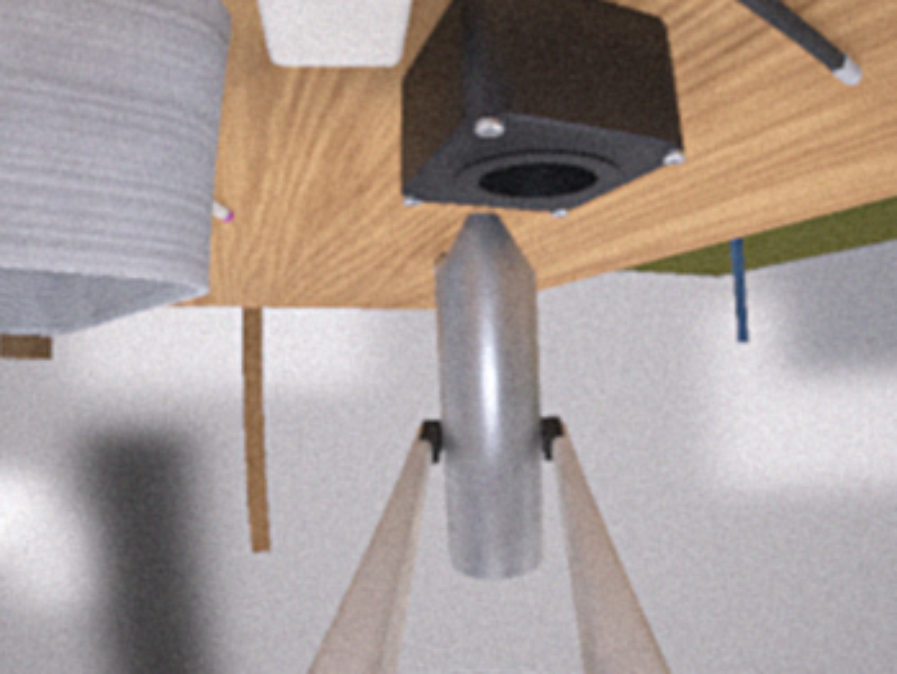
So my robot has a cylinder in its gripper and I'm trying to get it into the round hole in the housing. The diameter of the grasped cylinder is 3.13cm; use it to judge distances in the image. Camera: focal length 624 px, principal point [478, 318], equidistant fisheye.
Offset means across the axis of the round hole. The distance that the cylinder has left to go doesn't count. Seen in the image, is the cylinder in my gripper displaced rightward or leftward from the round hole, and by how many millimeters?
Leftward, 17 mm

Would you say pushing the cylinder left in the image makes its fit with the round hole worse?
Yes

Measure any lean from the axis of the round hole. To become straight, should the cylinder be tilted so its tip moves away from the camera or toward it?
It should be tilted so its tip moves away from the camera.
